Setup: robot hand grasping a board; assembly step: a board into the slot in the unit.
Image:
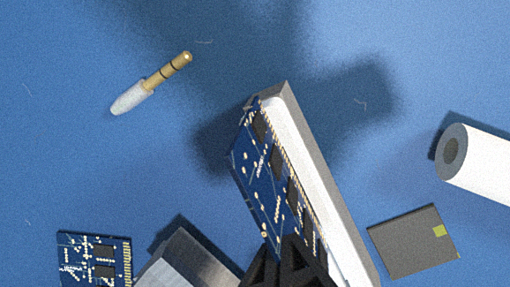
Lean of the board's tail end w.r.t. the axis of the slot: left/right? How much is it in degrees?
right, 3°

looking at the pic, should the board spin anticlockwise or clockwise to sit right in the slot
anticlockwise

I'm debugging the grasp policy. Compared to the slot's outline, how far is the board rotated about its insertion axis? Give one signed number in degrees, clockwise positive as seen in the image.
2°

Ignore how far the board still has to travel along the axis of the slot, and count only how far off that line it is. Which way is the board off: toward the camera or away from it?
Toward the camera, 23 mm.

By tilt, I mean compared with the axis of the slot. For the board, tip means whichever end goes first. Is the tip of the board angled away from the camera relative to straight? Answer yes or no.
no

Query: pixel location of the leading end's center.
(292, 172)

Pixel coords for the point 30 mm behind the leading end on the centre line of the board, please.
(287, 226)

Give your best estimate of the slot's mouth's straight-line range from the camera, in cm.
15.7 cm

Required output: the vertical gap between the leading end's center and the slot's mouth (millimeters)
4 mm

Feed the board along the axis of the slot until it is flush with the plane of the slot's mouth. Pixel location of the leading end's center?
(293, 167)
